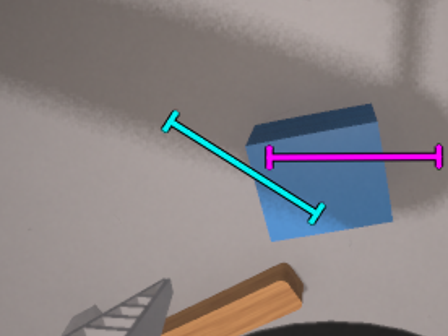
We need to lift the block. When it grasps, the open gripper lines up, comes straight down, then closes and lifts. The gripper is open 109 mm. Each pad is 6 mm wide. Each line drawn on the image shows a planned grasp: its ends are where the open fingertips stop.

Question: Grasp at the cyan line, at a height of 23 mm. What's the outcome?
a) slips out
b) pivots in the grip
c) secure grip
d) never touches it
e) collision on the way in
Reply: e
